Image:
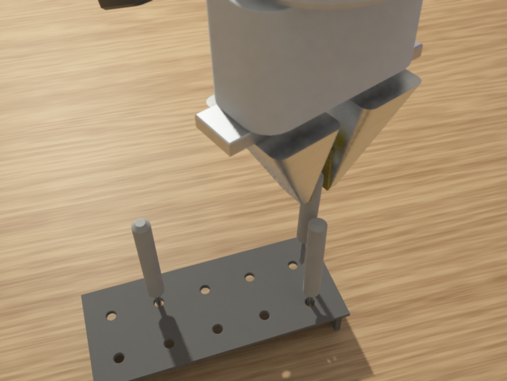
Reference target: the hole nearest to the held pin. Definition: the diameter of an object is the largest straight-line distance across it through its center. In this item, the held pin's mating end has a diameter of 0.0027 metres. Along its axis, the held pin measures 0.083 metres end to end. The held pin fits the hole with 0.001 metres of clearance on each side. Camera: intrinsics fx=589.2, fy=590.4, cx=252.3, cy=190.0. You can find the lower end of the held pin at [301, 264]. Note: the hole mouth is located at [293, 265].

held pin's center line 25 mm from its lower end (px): [304, 241]
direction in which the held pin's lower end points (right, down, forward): [0.01, 0.56, 0.83]
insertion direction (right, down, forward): [0.02, 0.69, 0.72]
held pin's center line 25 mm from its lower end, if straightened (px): [303, 234]
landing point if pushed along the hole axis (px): [300, 269]

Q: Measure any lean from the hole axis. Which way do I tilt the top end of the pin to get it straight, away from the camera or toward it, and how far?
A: Away from the camera, 10 degrees

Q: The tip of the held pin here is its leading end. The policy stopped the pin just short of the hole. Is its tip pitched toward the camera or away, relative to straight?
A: Its tip is pitched away from the camera.

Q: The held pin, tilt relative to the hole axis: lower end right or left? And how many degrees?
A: 2° left

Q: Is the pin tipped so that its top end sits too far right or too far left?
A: right

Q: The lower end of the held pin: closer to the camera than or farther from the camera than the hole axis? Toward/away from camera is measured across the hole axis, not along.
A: closer

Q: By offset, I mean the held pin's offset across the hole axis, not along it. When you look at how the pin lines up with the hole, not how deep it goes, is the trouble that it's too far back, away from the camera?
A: No
